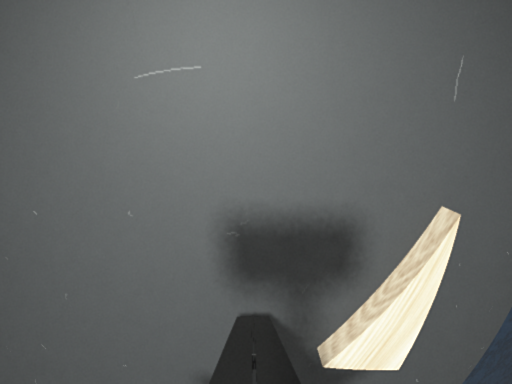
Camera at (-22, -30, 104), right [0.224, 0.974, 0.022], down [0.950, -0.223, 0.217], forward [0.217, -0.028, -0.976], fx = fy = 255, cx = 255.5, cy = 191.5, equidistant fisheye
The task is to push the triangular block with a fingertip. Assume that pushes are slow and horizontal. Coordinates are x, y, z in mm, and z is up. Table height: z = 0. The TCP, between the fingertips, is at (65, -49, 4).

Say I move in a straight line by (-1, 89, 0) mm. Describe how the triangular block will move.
It slides, and turns clockwise by about 25° (seen from above).
